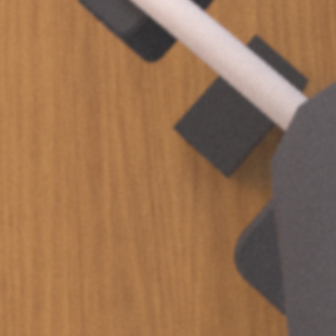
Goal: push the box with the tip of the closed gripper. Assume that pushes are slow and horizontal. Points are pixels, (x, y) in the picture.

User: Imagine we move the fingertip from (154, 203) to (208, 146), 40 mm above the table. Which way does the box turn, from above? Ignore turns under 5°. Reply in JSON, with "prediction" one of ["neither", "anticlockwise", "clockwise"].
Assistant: {"prediction": "neither"}
